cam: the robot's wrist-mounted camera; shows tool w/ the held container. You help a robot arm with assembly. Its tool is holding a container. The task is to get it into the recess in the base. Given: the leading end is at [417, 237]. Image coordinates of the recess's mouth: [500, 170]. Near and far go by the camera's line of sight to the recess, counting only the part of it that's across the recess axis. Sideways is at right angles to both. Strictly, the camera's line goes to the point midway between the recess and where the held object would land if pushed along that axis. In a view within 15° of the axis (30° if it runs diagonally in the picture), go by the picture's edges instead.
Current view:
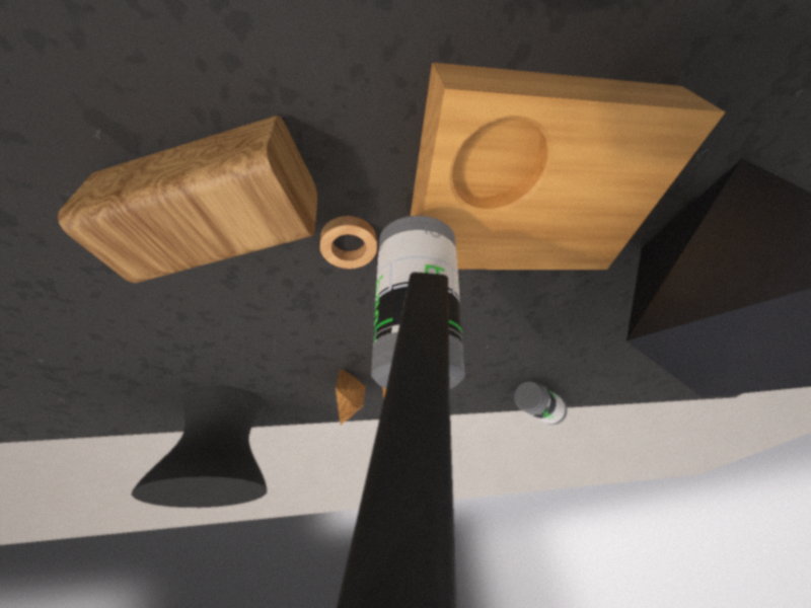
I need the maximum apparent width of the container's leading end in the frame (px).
64 px
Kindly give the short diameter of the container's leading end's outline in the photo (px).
41 px
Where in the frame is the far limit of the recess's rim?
[508, 206]
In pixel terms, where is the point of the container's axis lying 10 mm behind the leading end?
[417, 260]
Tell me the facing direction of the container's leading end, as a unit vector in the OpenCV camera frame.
[0.01, -0.88, 0.48]
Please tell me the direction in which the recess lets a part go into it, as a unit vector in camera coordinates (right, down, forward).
[-0.11, -0.76, 0.64]
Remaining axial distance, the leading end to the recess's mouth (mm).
10.1 mm
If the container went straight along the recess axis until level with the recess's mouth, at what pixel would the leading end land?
[414, 221]
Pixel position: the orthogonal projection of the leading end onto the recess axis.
[509, 185]
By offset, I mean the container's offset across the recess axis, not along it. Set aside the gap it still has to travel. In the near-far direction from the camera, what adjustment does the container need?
Move it nearer the camera.
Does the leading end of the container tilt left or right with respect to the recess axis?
right
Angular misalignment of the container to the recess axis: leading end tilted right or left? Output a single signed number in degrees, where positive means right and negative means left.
11
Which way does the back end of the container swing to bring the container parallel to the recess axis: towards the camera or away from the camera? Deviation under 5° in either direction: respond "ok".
towards
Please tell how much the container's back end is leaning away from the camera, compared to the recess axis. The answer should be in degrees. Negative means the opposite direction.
8
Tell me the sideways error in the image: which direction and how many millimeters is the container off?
Left, 35.3 mm
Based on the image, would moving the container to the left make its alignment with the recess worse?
Yes
